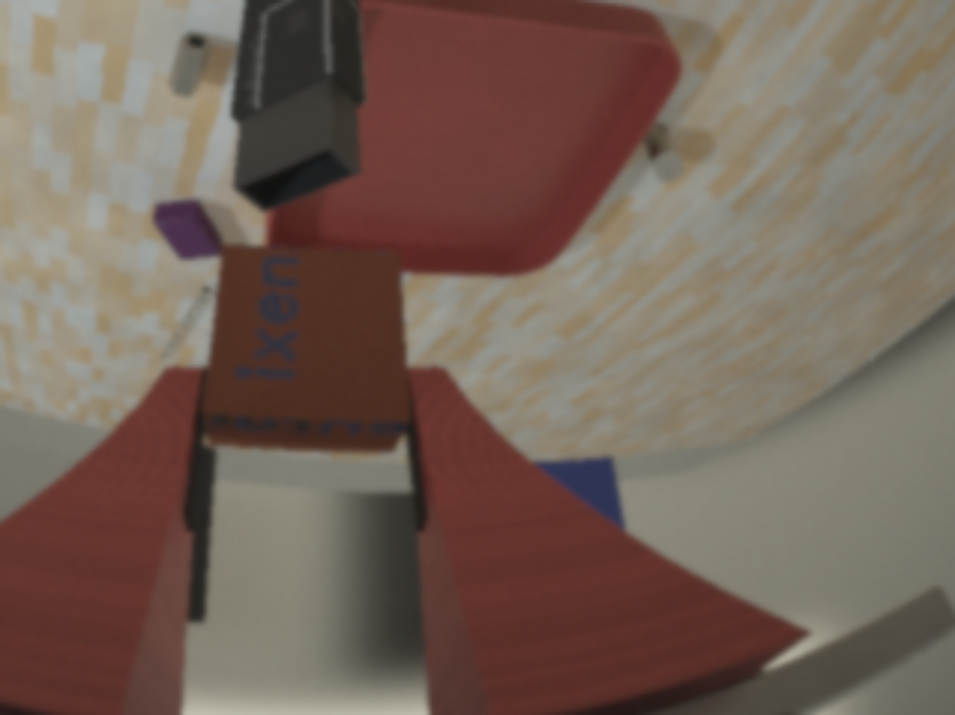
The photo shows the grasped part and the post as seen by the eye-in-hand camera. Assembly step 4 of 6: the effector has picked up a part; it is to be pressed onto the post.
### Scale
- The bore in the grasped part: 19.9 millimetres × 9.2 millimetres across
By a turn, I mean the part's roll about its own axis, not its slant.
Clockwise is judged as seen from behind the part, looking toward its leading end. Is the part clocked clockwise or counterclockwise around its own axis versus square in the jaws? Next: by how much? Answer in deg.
Clockwise, 3°
